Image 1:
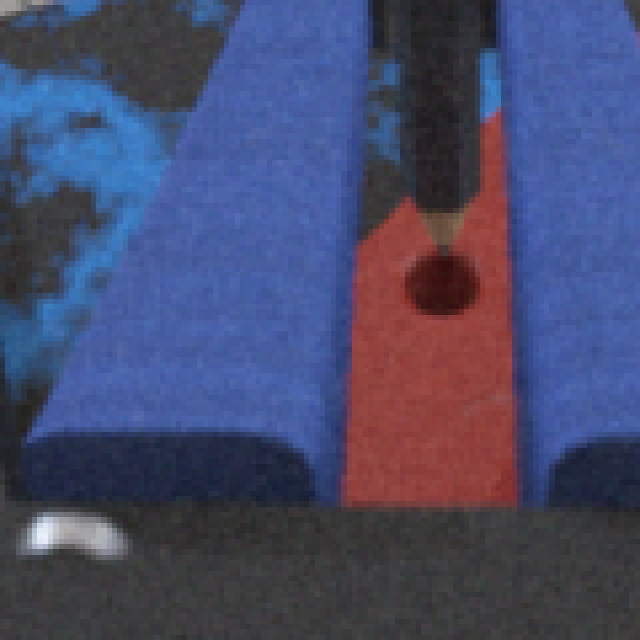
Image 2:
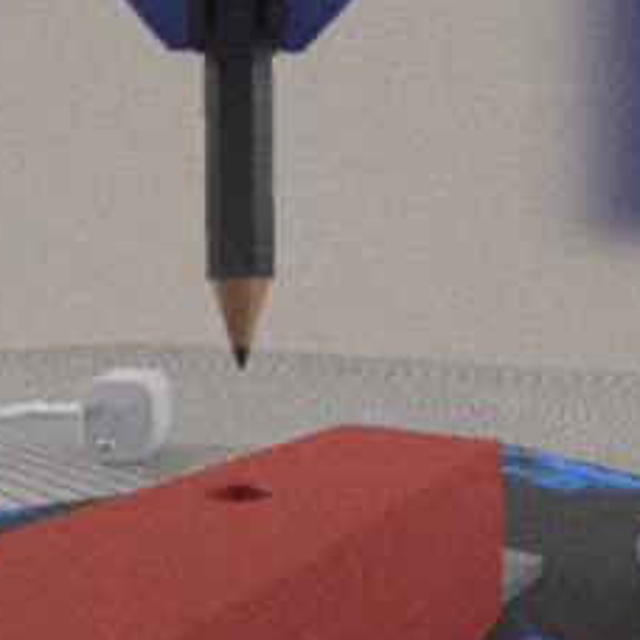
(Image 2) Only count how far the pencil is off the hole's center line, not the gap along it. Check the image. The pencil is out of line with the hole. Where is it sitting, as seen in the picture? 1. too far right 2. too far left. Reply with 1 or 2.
1
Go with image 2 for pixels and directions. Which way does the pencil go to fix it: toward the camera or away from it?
Away from the camera, 11 mm.
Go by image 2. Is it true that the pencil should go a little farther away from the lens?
Yes
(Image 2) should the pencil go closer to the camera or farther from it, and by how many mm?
farther from the camera, 11 mm
